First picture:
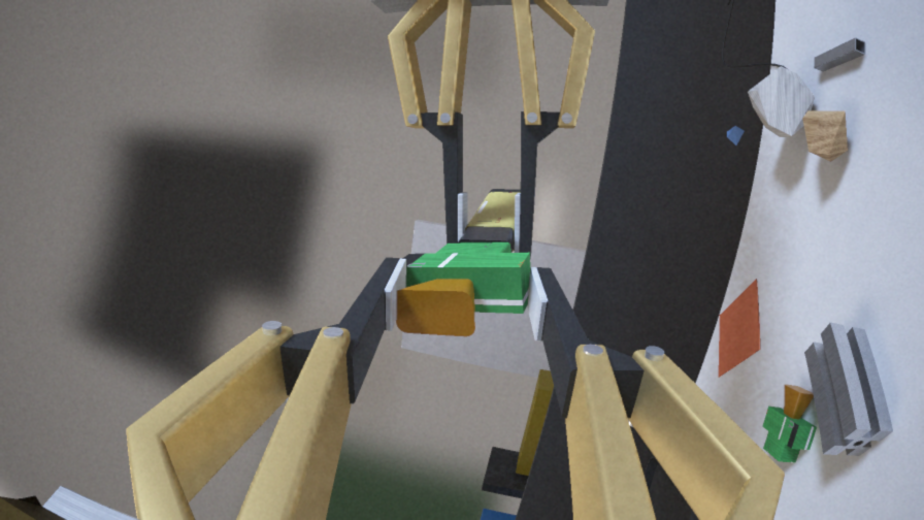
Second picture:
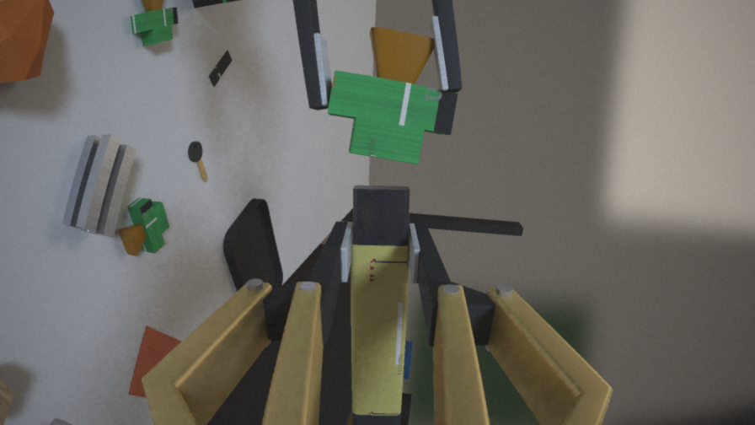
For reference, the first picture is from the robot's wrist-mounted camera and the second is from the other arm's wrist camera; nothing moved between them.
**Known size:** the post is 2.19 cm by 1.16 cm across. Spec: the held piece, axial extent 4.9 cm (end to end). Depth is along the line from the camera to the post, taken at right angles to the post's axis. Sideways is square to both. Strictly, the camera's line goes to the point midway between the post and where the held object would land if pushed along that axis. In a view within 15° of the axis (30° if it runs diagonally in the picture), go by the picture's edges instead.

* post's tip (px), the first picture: [483, 253]
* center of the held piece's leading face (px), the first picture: [479, 262]
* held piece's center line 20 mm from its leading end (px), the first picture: [463, 280]
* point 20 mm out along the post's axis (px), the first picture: [476, 269]
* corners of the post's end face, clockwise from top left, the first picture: [457, 239], [509, 240], [509, 267], [458, 265]
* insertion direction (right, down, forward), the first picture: [0.18, -0.32, 0.93]
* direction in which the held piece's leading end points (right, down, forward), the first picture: [0.32, -0.31, 0.89]
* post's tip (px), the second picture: [381, 187]
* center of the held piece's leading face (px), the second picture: [382, 157]
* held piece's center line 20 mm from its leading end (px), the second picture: [390, 107]
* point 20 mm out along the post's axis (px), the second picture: [382, 136]
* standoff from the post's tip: 11.8 mm
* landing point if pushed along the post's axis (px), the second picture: [381, 187]
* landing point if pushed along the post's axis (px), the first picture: [483, 253]
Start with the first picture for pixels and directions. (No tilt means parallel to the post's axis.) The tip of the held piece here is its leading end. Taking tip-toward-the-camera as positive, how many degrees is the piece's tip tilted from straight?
3 degrees
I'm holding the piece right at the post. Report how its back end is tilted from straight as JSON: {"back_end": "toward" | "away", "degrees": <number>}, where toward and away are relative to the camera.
{"back_end": "away", "degrees": 3}
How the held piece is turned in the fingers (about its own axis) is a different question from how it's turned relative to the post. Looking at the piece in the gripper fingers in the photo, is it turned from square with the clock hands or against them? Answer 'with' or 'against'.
against
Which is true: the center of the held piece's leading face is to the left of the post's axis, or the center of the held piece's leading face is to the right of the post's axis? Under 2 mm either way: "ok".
ok
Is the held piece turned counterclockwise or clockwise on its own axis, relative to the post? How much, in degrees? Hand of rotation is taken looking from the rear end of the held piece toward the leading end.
counterclockwise, 5 degrees
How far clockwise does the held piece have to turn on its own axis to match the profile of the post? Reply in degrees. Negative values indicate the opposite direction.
5
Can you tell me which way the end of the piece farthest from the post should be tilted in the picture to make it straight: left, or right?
Right
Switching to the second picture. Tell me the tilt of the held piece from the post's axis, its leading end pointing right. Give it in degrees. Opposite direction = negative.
-9
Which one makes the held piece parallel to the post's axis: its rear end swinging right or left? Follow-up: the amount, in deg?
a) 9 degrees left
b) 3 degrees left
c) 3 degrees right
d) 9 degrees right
a
